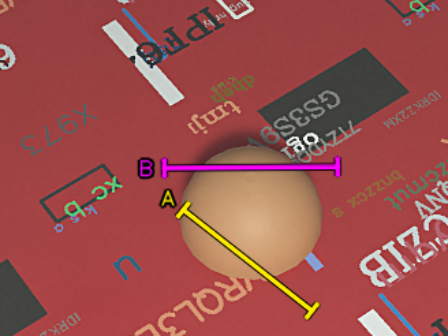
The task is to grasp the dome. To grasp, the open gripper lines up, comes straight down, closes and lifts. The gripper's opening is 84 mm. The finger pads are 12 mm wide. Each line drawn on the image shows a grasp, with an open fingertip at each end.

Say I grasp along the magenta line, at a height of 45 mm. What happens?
The fingers miss it, and close on air.
